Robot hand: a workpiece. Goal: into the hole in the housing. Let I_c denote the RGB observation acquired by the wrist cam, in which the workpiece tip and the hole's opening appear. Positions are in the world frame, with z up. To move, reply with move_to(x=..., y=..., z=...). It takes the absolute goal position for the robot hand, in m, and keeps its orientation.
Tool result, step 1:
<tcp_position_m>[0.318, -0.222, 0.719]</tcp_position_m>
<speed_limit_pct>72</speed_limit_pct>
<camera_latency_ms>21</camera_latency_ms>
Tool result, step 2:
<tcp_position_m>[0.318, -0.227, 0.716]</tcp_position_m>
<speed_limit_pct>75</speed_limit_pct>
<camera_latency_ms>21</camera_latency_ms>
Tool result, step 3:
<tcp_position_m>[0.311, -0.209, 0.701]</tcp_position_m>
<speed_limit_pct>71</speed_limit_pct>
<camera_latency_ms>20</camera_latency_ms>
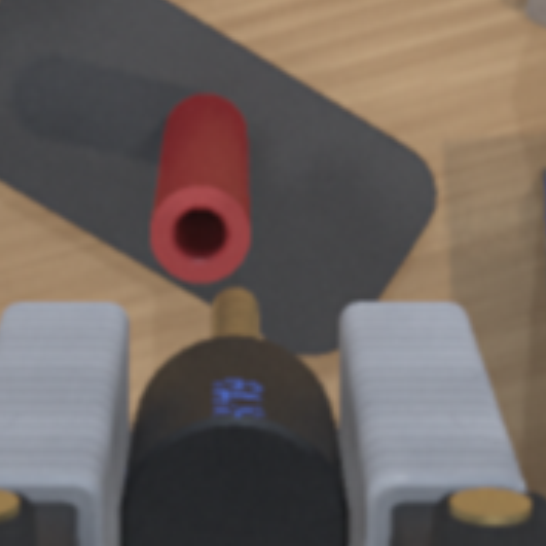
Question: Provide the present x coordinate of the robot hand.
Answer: 0.311

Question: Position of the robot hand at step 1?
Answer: [0.318, -0.222, 0.719]
